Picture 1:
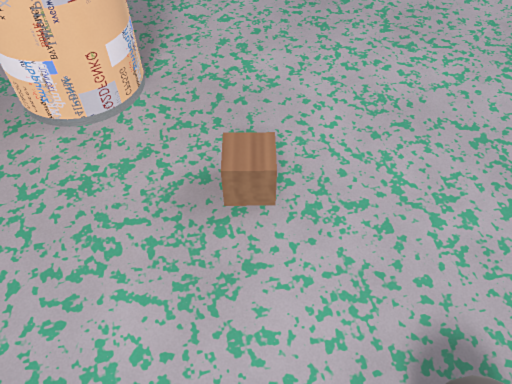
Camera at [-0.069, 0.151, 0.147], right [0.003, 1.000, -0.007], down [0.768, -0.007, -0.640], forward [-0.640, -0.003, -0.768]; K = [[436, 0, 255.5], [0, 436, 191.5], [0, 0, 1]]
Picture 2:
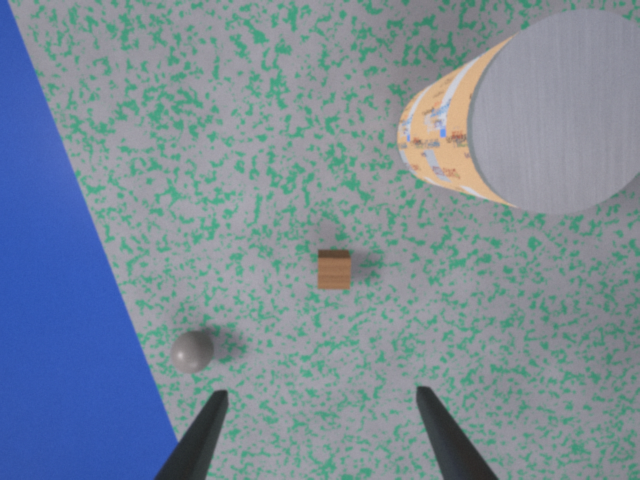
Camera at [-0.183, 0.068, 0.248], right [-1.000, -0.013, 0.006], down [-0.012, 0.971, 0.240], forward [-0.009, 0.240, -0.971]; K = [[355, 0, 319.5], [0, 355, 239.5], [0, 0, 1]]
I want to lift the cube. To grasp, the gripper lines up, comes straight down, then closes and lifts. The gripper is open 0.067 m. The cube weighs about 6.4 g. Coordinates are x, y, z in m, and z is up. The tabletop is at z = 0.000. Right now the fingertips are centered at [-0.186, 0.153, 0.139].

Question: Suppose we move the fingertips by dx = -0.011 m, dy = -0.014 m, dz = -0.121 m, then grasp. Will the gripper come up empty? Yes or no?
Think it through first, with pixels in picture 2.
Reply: Open fingertips: [287, 260] and [386, 258]
Their height above the table: 0.018 m
Way in: clear.
The fingers overlap it by 0.004 m from their tips.
Width at the pads: 0.021 m
Once gripped, the pads press on it head-on.
Weight: about 6.4 g
Center of mass: [333, 268], 0.009 m horizontally from the middle of where it's gripped
The pads can hold that.
Answer: No

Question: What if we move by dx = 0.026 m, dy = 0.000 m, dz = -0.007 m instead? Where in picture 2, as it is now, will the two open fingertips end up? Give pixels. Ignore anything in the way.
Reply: [162, 385] and [340, 381]

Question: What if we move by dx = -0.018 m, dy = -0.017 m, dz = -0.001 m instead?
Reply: [279, 353] and [471, 350]

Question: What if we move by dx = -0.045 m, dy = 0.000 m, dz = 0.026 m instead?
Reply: [363, 460] and [597, 455]

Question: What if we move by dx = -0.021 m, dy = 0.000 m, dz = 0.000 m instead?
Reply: [288, 398] and [475, 394]
